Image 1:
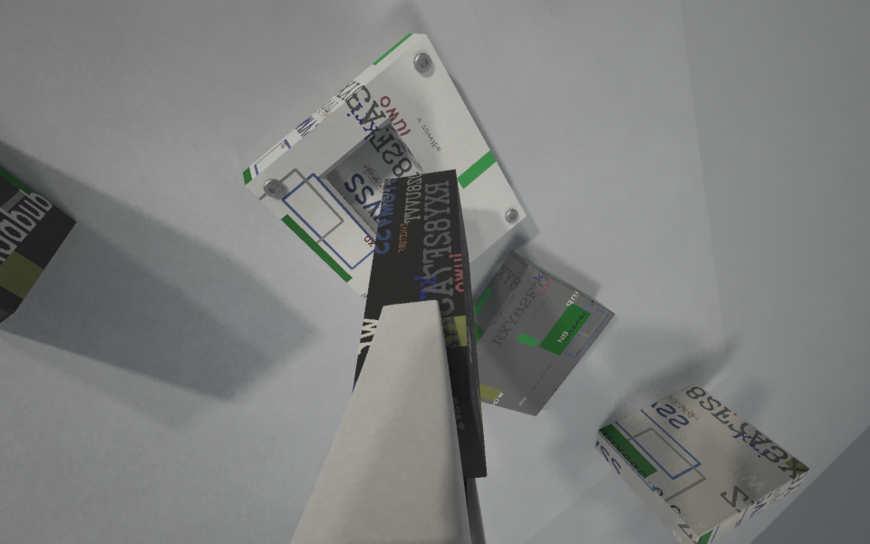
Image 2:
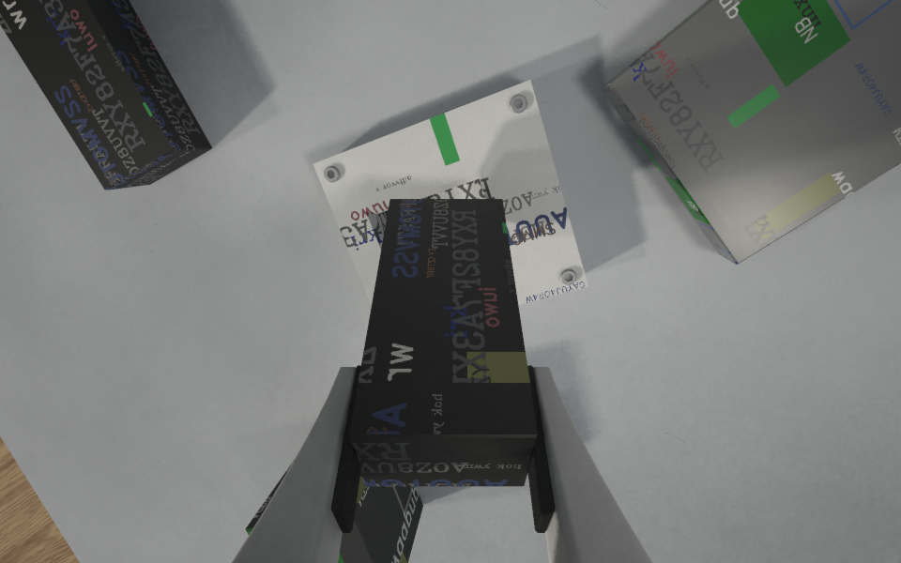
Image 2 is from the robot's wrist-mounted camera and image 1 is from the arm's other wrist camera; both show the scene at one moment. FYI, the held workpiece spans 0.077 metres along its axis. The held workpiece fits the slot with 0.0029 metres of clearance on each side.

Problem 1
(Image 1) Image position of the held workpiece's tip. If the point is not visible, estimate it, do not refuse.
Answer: (429, 218)

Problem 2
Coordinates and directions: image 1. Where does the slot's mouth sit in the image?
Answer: (394, 195)

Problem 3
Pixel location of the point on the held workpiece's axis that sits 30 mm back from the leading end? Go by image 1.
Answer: (428, 283)

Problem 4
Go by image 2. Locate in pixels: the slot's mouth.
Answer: (437, 235)

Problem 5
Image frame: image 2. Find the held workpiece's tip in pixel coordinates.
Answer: (446, 227)

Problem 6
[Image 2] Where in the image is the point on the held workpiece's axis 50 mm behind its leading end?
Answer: (445, 353)

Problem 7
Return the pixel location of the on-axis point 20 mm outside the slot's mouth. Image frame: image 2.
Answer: (426, 248)

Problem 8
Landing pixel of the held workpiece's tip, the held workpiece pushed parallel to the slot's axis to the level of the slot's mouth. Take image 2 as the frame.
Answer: (453, 219)

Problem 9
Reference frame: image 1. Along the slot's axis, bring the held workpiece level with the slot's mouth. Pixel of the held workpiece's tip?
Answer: (413, 203)

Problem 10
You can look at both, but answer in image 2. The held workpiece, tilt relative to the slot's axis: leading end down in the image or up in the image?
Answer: up

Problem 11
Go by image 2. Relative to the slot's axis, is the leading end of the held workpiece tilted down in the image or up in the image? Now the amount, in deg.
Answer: up, 25.6°

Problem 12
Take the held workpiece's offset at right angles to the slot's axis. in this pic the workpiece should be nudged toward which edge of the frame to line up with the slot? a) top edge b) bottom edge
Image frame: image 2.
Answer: b

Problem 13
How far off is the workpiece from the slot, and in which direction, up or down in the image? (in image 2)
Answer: 5.8 mm up

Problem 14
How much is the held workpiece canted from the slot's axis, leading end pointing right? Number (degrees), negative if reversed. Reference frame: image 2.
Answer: -7.7

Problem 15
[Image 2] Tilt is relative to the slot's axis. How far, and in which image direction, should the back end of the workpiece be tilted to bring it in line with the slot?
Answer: 7.7° to the left

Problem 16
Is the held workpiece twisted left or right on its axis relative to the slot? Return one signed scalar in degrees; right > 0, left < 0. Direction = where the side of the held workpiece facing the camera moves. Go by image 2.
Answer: +21.3

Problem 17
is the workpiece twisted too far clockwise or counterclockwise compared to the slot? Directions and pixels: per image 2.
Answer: clockwise
